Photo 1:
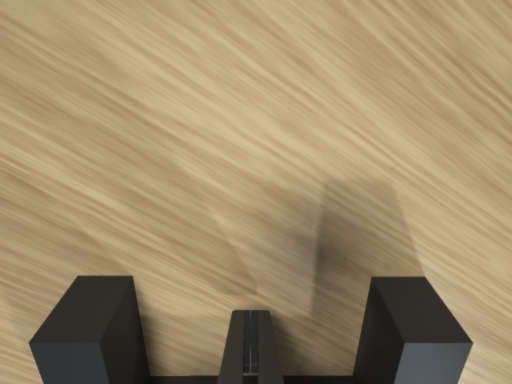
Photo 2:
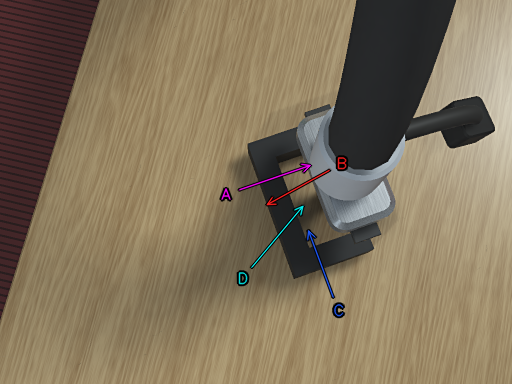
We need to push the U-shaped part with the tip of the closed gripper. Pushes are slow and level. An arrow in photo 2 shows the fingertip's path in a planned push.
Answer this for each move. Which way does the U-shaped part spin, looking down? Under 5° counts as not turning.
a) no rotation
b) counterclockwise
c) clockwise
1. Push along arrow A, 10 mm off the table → c
